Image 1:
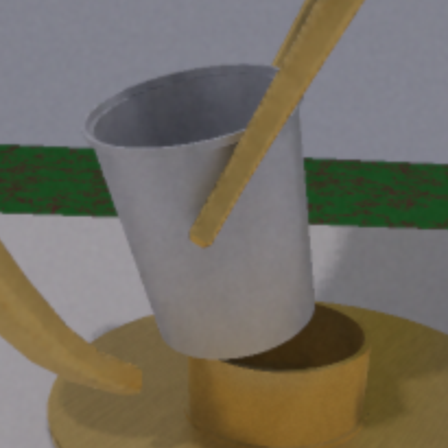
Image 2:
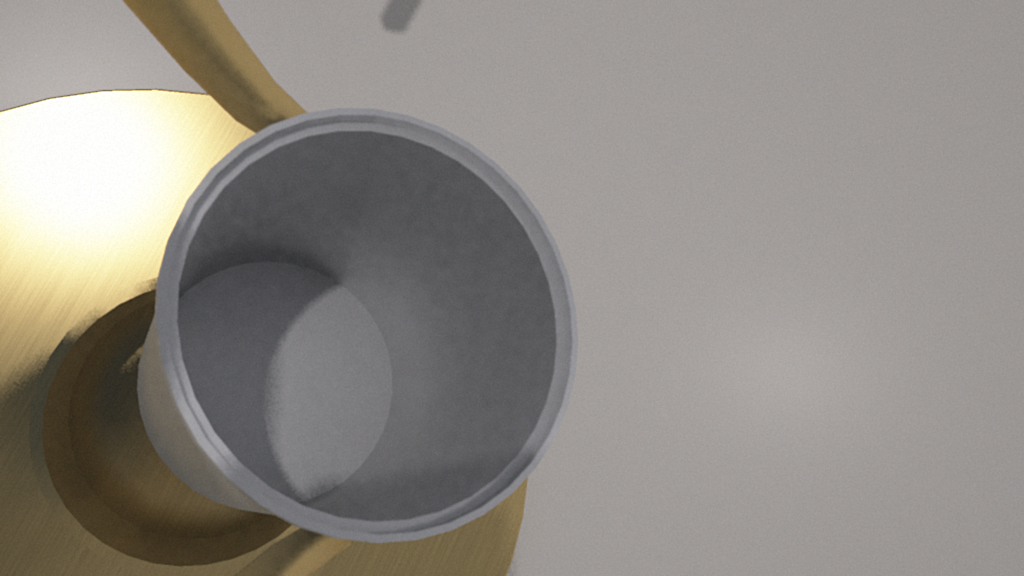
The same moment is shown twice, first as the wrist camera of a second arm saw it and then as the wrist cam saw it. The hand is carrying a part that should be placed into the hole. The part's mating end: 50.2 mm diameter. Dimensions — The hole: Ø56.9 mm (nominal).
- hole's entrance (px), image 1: [279, 330]
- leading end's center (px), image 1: [236, 311]
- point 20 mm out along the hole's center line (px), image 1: [283, 272]
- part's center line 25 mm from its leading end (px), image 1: [221, 239]
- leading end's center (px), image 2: [275, 380]
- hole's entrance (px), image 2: [200, 422]
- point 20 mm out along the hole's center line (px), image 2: [195, 431]
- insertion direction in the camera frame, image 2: [-0.31, 0.07, 0.95]
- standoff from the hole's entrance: 9.5 mm
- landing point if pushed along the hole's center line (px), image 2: [273, 379]
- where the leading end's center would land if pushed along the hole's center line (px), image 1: [236, 339]
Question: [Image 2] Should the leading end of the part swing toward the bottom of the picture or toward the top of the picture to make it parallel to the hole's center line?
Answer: up
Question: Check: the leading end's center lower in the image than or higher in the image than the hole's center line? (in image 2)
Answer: higher
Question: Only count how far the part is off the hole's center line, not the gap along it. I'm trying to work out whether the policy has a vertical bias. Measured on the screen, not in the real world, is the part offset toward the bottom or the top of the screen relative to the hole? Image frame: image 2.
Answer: Top
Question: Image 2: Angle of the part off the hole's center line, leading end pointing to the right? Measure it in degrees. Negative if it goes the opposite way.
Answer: -11
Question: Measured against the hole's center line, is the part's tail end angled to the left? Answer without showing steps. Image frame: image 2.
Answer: no
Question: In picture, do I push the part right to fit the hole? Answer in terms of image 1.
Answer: Yes
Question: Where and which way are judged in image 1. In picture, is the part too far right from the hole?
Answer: No
